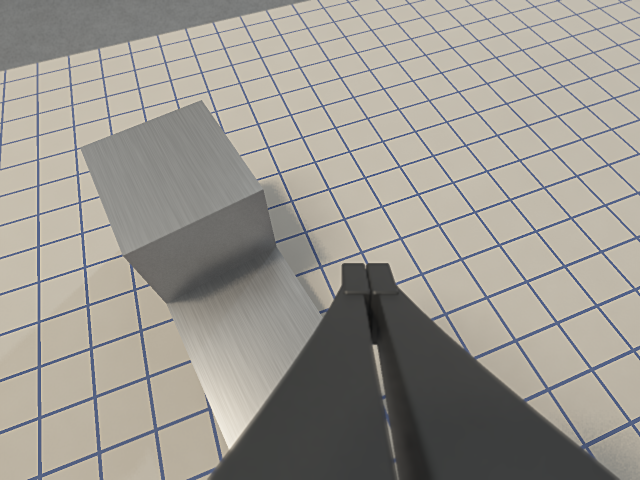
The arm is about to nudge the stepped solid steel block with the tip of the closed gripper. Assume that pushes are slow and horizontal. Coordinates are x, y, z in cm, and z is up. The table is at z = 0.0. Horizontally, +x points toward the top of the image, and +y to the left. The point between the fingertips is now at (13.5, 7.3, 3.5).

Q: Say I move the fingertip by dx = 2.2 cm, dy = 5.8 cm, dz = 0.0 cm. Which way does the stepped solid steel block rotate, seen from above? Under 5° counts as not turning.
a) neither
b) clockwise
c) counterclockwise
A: a

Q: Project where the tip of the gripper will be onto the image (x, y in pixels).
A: (185, 227)

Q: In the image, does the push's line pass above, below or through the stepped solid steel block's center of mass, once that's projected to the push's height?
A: Through it

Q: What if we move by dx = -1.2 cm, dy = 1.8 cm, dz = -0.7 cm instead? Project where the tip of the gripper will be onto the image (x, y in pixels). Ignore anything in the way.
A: (304, 332)
